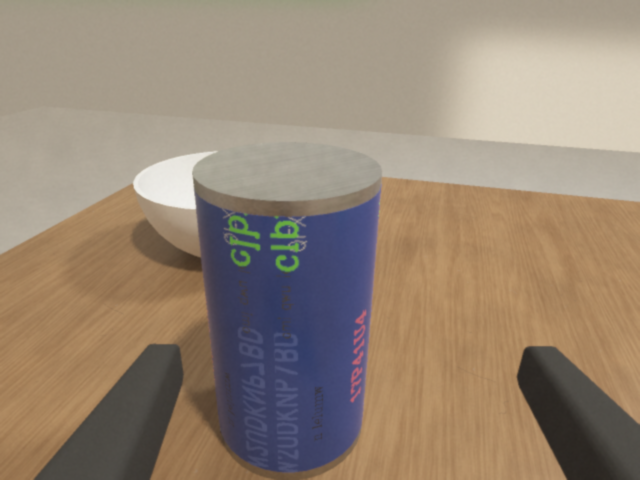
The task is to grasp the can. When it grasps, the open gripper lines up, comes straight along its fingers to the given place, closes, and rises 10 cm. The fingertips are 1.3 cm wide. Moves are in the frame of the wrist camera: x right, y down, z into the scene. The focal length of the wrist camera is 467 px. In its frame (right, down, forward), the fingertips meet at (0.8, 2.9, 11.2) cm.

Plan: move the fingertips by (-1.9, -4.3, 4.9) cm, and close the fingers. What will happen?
It's held firmly, and lifts cleanly.

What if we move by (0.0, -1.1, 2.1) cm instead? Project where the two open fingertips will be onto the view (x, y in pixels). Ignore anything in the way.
(203, 303) and (488, 305)

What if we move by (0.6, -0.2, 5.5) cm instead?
(244, 315) and (471, 317)

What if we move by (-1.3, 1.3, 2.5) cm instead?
(161, 383) and (437, 384)

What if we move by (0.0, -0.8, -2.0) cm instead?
(150, 346) and (564, 348)

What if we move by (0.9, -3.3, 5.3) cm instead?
(251, 227) and (480, 229)

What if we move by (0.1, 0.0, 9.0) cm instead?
(246, 307) and (434, 308)

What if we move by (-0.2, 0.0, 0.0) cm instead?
(175, 361) and (513, 363)
